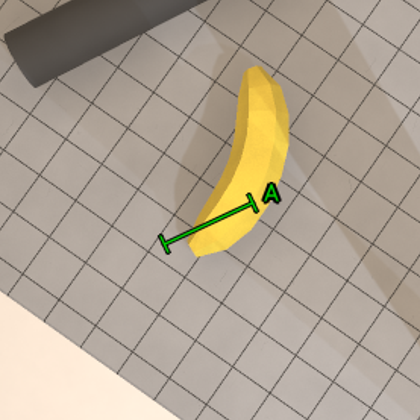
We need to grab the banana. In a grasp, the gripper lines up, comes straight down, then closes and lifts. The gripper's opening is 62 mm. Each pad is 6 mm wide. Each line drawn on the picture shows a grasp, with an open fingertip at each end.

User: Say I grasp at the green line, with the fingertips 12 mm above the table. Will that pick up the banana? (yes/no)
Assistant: no
